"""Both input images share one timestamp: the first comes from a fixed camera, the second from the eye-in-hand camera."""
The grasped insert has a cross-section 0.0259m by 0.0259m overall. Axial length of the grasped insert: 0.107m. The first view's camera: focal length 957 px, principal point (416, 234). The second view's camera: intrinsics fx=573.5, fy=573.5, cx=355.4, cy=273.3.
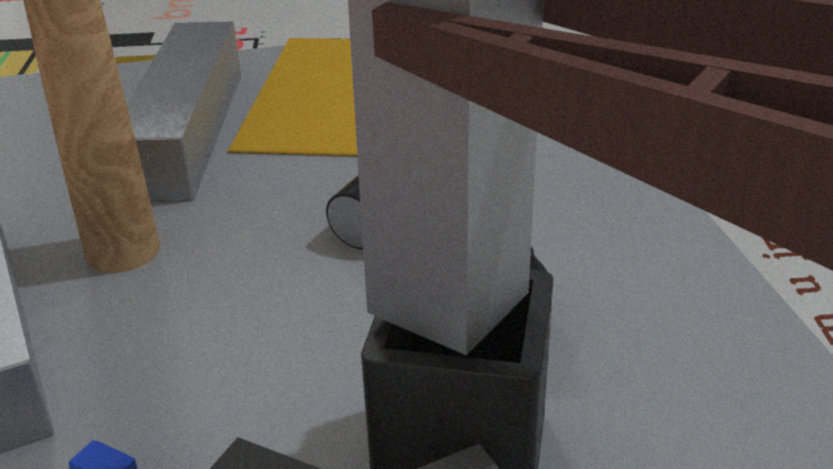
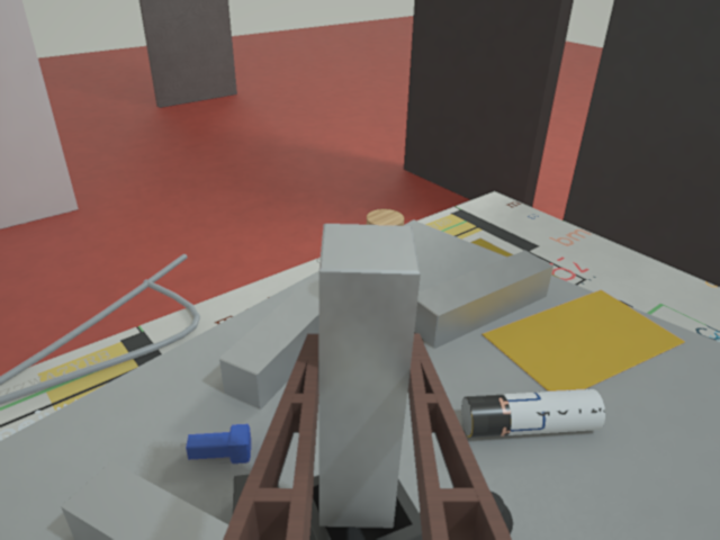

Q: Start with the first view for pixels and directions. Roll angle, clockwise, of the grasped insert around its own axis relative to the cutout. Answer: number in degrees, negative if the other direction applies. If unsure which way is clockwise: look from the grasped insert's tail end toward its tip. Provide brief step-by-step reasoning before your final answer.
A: Across its tip, its midline runs from (403, 286) to (496, 323)
Matched to the cutout, that would run from (394, 299) to (503, 310)
So it's rolled about 24° clockwise
Answer: 24
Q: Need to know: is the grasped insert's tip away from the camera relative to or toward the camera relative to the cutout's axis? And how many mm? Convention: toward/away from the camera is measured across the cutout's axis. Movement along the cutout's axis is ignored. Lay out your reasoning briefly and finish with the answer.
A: The first view: tip at (448, 304), cutout at (461, 312)
The second view: tip at (356, 496), cutout at (359, 505)
Let g be the gap along the axis, d the offset away from the first view's camera, and s the offset to the right in the first view
s ≈ -2.9 mm
In the first view it looks 1.8 mm out along the axis: 0.78 g + 0.63 d + 0.01 s = 1.8
In the second view it looks -1.3 mm across the axis (right is positive): 0.82 d + 0.58 s = -1.3
Solving: g = 2.0 mm, d = 0.5 mm
Answer: 0.5 mm away
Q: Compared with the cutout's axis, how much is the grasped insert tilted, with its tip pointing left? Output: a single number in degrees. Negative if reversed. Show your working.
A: Tip at (448, 304)
30 mm back along its center line: (448, 188)
If it were straight, that would be at (447, 189)
The difference has a component of 0.9 px right
At about 4.87 px/mm, that's 0.9 / 4.87 = 0.2 mm
Its tail end leans asin(0.2 / 30) = 0° that way
Answer: 0
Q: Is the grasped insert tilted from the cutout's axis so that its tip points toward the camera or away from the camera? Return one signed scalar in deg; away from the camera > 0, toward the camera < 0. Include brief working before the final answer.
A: If it were straight, the grasped insert would be seen about 52° from end-on
It's seen about 53° from end-on
Its tail end leans 53 - 52 = 1° away from the camera, so its tip points toward the camera
Answer: -1
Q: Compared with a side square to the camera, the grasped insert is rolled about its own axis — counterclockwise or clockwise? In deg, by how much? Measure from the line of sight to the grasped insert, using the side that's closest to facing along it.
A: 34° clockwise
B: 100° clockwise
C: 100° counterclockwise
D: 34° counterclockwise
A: A
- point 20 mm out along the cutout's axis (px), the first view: (461, 238)
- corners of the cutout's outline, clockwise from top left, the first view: (410, 268), (533, 279), (520, 363), (383, 348)
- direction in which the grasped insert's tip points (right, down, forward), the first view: [0.02, 0.84, 0.55]
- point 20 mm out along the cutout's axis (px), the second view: (360, 470)
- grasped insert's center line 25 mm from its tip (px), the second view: (358, 450)
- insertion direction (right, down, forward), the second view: [-0.02, 0.84, 0.53]
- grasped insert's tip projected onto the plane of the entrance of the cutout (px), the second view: (355, 499)
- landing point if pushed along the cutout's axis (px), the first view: (448, 311)
